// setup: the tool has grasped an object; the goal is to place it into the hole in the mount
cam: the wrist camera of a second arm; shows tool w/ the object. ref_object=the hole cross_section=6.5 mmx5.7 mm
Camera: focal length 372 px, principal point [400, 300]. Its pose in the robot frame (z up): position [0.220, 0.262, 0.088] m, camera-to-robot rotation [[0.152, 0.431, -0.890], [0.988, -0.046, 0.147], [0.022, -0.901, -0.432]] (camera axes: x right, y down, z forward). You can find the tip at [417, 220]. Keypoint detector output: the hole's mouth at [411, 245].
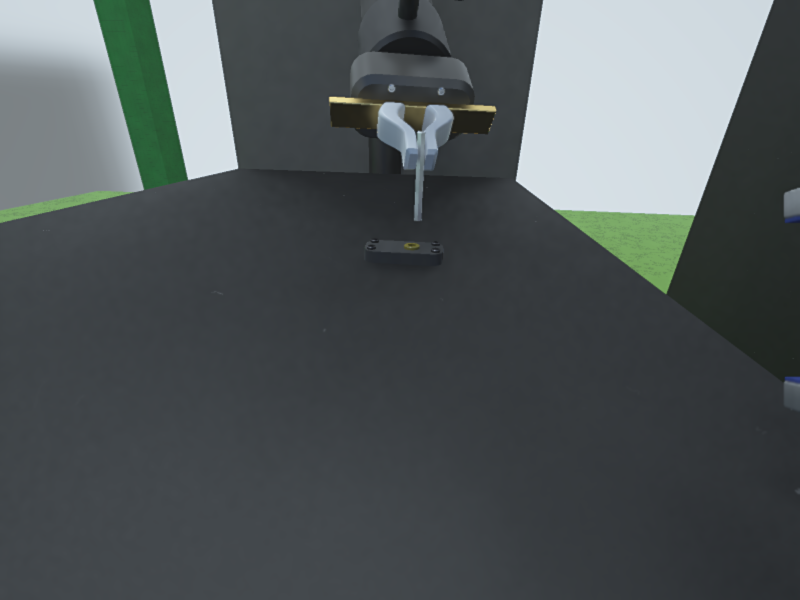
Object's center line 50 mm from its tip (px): [421, 142]
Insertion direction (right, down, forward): [-0.02, 0.90, 0.43]
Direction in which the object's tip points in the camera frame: [-0.02, 0.90, 0.43]
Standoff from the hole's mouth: 18 mm
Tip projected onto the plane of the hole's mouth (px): [416, 245]
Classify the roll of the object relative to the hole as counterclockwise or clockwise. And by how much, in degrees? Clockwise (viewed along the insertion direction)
Can't tell exactly from this view: probably between 23 degrees clockwise and 35 degrees counterclockwise. I'd look again from closer, or from another side.
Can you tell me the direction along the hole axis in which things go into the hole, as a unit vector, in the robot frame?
[0.00, 0.00, -1.00]
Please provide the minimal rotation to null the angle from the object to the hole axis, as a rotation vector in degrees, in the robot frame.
[0, 0, 0]
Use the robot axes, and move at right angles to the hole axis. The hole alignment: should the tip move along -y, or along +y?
-y
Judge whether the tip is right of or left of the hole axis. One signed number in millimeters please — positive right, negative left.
3
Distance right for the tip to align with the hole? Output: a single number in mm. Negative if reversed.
-3
